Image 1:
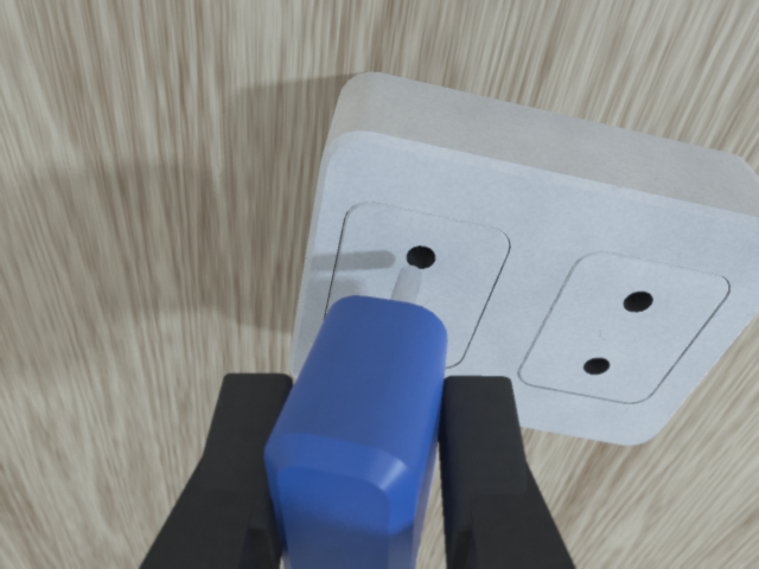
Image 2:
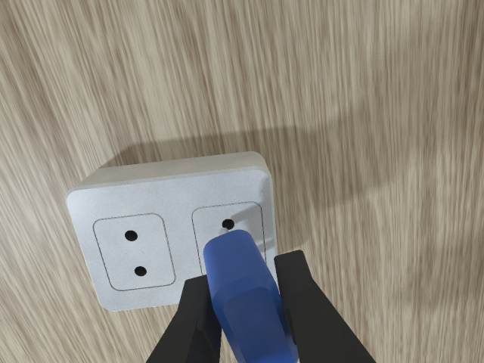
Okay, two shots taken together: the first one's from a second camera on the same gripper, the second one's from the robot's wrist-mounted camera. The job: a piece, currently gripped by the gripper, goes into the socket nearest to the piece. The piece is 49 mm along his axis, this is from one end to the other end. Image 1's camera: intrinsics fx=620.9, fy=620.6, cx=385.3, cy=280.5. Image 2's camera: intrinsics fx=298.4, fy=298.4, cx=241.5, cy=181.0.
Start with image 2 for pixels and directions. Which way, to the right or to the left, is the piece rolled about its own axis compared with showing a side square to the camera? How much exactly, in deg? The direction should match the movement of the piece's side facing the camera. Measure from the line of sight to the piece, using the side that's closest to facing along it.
left, 2 degrees
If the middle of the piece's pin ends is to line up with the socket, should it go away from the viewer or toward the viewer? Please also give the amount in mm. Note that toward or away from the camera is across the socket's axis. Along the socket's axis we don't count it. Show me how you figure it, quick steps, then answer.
Image 2: tip at (230, 249), socket at (230, 242)
Image 1: tip at (409, 313), socket at (409, 294)
Let g be the gap along the axis, d the offset away from image 2's camera, and s the offset to the right in image 2
s ≈ -0.3 mm
In image 2 it looks 2.8 mm out along the axis: 0.52 g + 0.85 d = 2.8
In image 1 it looks 3.5 mm out along the axis: 0.66 g - 0.72 d - 0.21 s = 3.5
Solving: g = 5.3 mm, d = 0.1 mm
So: toward, 0.1 mm
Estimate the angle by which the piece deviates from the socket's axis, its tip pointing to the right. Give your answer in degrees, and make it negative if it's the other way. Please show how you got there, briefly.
Tip at (230, 249)
30 mm back along its center line: (246, 294)
If it were straight, that would be at (231, 297)
The difference has a component of 14.5 px to the right
At about 2.88 px/mm, that's 14.5 / 2.88 = 5.0 mm
Its back end leans asin(5.0 / 30) = 10° that way, so its tip points to the left
So: -10
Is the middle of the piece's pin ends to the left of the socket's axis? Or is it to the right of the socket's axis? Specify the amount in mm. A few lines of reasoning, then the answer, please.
Tip at (230, 249), socket at (230, 242)
Gap along the axis ≈ 5.3 mm
Pushed straight in, it lands at (230, 242)
Its miss has a component of 0.6 px to the left
Scale that way ≈ 2.19 px/mm
Offset = 0.6 / 2.19 = 0.3 mm
So: left, 0.3 mm
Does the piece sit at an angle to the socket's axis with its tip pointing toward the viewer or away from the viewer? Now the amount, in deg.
away, 1 degree
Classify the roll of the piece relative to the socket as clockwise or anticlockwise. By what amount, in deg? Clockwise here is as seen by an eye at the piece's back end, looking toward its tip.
anticlockwise, 12 degrees
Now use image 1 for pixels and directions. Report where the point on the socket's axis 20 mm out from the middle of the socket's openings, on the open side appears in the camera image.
(405, 370)
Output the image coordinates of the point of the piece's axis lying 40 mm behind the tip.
(355, 493)
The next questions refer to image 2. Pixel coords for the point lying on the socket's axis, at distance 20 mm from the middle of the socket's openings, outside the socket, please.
(231, 269)
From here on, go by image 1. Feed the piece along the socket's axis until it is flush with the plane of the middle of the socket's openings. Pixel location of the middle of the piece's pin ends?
(410, 294)
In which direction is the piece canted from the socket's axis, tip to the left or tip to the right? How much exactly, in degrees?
right, 9 degrees
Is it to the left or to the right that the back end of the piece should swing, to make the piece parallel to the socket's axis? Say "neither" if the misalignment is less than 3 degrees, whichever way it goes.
right
